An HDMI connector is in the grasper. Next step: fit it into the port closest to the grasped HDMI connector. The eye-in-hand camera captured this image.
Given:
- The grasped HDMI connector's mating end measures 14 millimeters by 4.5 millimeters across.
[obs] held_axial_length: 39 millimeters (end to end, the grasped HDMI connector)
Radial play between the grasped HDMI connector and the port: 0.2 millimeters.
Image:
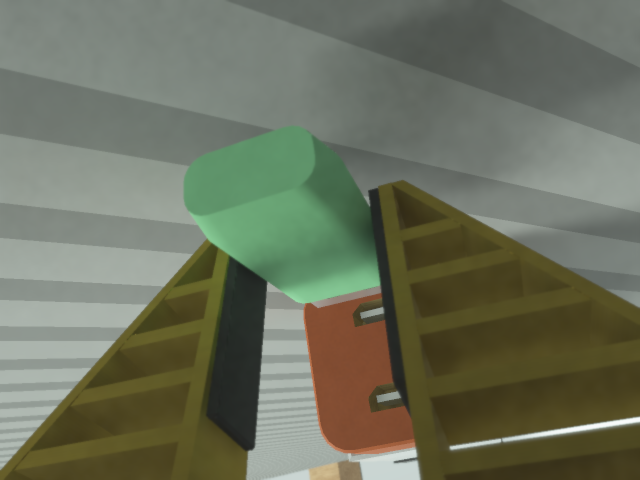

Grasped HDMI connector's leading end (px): (355,286)
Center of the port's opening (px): (384,308)
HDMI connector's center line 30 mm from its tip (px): (284,210)
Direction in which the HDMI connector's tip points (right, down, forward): [0.34, 0.37, 0.87]
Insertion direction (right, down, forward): [0.31, 0.38, 0.87]
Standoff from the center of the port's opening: 26.9 mm
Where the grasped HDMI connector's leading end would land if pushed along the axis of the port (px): (387,323)
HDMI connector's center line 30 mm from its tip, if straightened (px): (291,208)

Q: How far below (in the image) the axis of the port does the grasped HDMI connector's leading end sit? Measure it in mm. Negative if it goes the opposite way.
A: +3.3

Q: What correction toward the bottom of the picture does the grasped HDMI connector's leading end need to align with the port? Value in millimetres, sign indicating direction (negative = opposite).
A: -3.3
